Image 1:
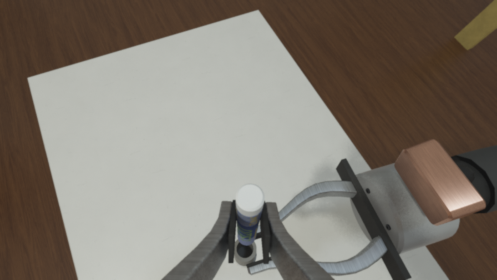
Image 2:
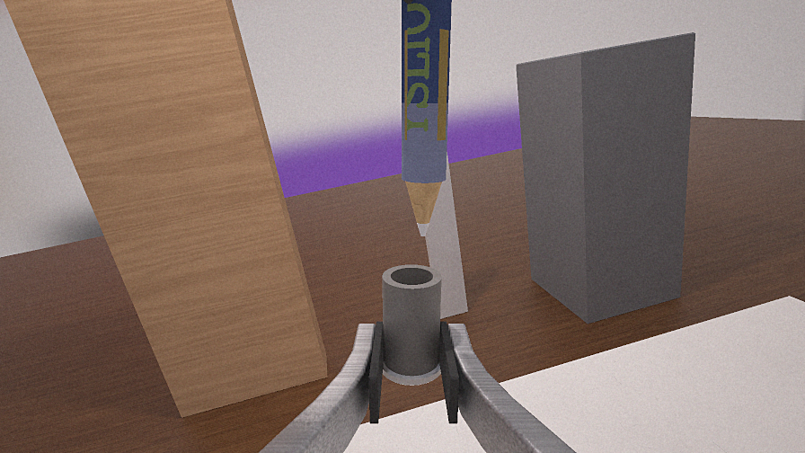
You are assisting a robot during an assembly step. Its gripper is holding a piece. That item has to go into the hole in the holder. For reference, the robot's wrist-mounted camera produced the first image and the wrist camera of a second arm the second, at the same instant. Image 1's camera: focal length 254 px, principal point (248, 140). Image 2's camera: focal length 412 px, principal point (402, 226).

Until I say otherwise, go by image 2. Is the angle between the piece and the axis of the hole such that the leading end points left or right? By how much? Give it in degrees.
0°
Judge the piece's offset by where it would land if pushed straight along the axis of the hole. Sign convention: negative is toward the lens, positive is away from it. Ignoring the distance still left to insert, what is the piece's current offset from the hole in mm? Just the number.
-2
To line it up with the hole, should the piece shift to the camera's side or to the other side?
the other side
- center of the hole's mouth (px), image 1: (244, 248)
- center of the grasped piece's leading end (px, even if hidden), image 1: (246, 240)
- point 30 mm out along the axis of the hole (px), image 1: (245, 241)
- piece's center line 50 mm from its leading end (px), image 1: (247, 224)
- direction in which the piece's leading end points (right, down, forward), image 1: [-0.03, 0.53, 0.84]
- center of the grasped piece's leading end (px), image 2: (422, 235)
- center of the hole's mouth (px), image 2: (411, 275)
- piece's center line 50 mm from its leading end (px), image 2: (425, 63)
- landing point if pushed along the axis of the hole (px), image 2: (422, 278)
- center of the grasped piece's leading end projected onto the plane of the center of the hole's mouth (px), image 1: (245, 244)
